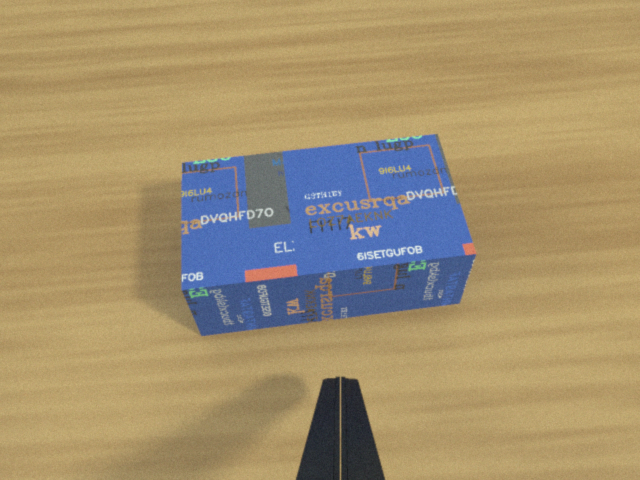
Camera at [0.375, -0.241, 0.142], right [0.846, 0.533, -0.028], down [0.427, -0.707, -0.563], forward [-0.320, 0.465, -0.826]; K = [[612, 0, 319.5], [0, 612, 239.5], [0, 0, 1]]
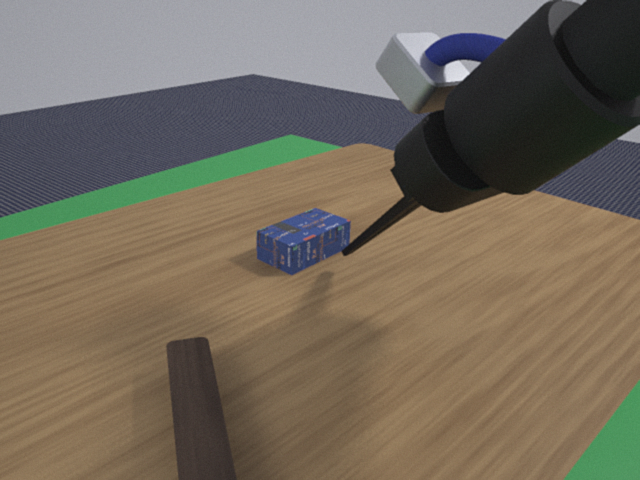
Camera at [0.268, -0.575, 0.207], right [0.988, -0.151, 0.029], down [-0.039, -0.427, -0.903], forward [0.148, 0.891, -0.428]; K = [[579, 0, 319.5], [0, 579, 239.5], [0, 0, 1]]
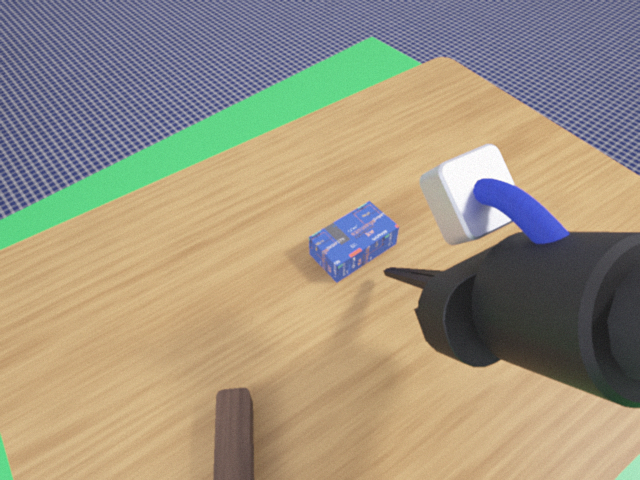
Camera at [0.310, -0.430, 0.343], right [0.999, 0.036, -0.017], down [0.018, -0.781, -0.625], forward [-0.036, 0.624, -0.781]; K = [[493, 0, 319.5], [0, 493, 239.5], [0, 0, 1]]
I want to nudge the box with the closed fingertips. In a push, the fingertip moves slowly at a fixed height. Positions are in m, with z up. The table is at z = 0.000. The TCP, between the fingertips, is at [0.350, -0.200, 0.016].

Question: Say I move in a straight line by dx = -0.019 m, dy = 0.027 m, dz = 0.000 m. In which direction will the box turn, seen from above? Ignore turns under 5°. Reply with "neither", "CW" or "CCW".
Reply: neither

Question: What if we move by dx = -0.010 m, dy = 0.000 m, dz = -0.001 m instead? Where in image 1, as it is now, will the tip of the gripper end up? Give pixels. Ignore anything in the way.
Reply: [303, 365]

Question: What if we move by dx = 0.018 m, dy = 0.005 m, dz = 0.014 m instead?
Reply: [432, 386]

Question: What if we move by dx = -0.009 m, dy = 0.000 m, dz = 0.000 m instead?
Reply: [305, 365]

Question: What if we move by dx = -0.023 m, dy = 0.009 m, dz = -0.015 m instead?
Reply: [279, 332]

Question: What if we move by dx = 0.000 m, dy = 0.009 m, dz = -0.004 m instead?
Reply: [362, 358]

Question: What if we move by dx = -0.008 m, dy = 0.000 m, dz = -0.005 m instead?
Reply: [308, 375]
